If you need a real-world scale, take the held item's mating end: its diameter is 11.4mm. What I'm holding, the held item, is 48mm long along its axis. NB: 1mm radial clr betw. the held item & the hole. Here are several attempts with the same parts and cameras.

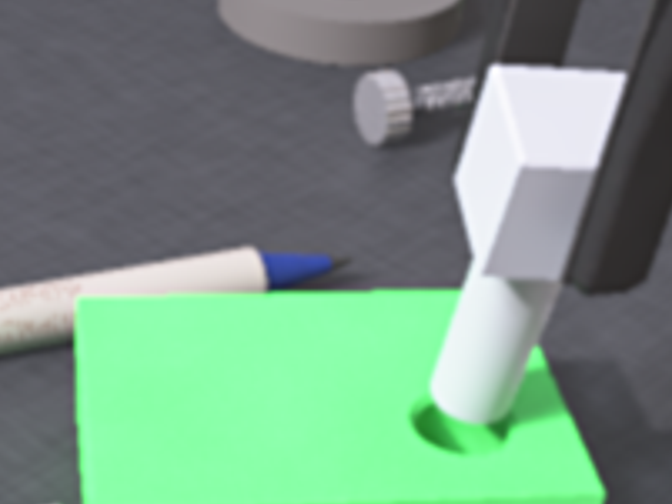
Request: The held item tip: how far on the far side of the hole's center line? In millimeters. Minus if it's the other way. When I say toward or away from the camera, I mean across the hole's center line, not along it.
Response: 1.9
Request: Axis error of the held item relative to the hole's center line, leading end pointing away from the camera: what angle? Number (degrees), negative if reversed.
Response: 11
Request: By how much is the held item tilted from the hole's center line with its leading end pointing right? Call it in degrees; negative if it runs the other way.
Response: -7

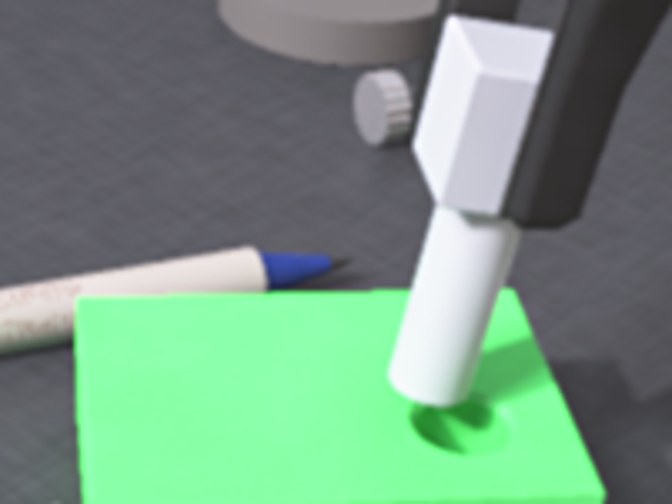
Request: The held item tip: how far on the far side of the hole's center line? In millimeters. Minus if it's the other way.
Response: 3.2
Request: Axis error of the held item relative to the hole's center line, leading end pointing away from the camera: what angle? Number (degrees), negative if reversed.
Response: -5
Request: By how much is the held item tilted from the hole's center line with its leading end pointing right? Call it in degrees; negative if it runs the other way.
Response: -7

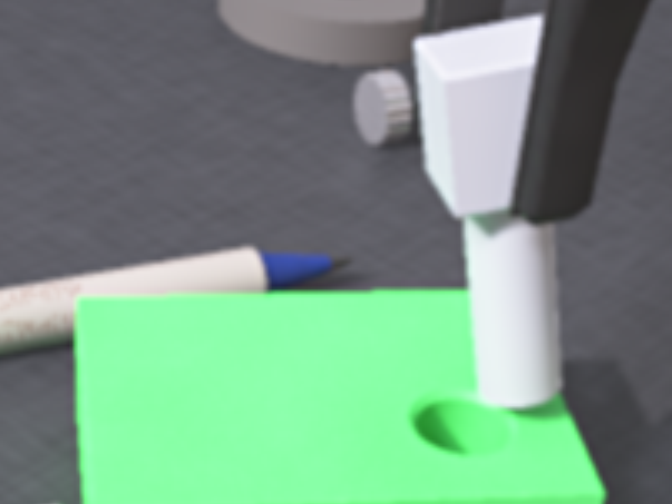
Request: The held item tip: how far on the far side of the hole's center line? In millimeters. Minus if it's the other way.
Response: 5.2
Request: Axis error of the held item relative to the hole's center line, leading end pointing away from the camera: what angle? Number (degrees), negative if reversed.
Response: -5
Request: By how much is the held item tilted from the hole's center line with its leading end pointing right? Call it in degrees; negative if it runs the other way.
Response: 14

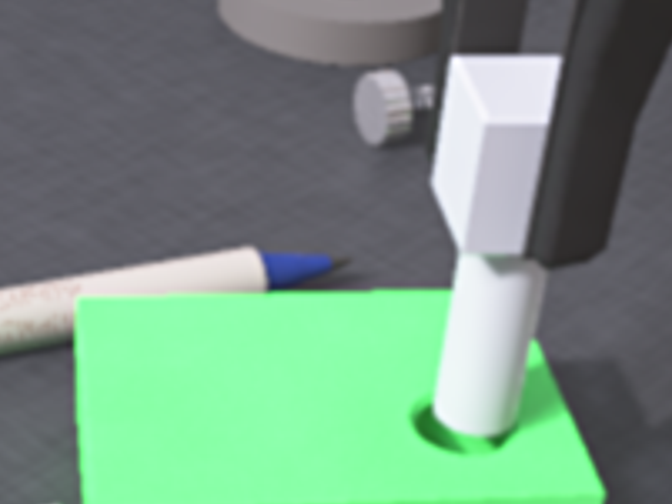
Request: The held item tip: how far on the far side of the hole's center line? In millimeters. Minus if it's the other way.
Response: 1.0
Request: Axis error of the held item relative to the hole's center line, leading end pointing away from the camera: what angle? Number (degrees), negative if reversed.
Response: 0
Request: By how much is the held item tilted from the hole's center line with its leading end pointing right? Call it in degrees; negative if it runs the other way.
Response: 0

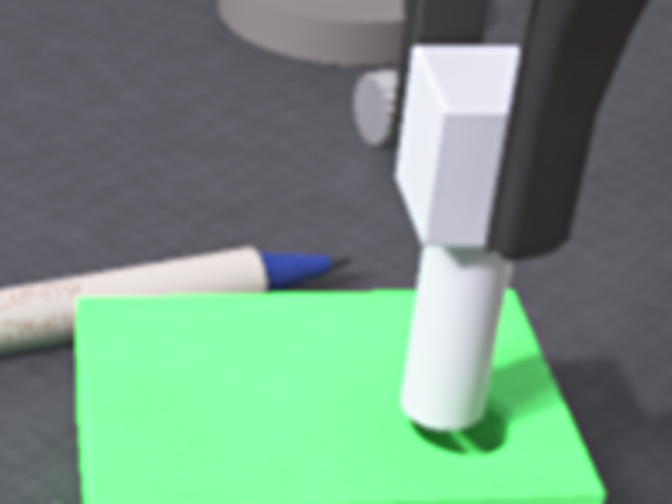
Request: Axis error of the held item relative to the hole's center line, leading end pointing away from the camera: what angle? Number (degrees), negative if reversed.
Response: 0
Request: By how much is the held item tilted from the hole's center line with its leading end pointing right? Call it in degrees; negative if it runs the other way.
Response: 0

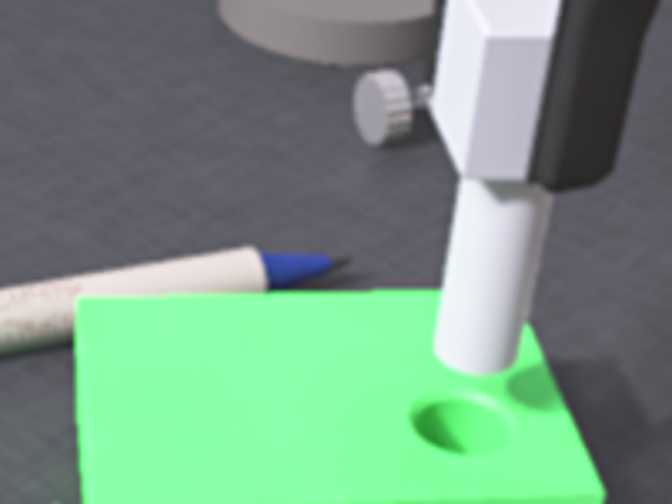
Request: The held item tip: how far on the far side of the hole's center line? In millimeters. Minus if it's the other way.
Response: 0.0
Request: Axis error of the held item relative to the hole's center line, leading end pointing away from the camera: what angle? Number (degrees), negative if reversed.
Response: 0
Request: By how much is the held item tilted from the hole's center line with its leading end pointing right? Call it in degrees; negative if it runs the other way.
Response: 0
